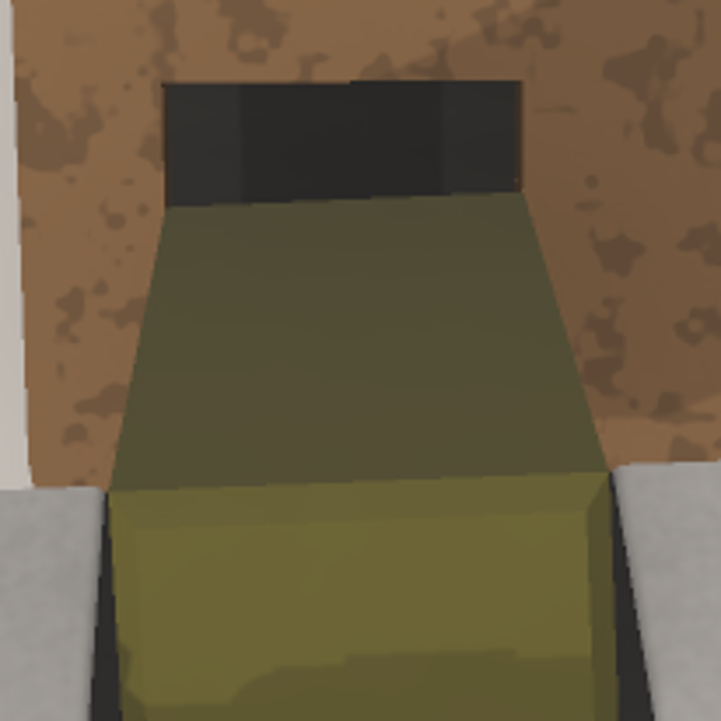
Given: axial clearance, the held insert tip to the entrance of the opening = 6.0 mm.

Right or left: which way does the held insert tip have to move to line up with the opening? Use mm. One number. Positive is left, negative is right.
+0.3

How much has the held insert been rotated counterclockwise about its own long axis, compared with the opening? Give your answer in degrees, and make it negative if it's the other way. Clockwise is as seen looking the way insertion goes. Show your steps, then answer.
Across its tip, its midline runs from [195, 371] to [509, 358]
Matched to the opening, that would run from [195, 366] to [509, 364]
So it's rolled about 2° counterclockwise
=> +2

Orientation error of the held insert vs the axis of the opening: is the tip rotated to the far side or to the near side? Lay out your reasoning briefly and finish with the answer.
If it were straight, the held insert would be seen about 27° from end-on
It's seen about 22° from end-on
Its tail end leans 27 - 22 = 5° to the near side, so its tip points to the far side
=> Far side

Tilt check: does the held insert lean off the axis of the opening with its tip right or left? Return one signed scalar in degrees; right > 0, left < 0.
0

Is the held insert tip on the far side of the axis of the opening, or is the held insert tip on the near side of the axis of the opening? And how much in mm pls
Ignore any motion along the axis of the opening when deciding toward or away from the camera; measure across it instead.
Far side, 4.0 mm

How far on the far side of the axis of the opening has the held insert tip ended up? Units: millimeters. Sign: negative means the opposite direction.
+4.0

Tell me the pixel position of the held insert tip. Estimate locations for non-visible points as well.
[352, 365]

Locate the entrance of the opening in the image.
[343, 250]

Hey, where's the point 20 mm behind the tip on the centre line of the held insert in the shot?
[360, 532]

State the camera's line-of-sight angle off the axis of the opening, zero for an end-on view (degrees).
24 degrees

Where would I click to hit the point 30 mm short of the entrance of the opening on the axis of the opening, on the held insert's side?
[352, 536]

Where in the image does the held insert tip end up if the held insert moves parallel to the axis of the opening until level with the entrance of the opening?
[350, 316]

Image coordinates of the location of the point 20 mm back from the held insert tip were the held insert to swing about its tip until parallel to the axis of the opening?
[359, 568]

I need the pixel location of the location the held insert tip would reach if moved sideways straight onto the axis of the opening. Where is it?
[344, 296]
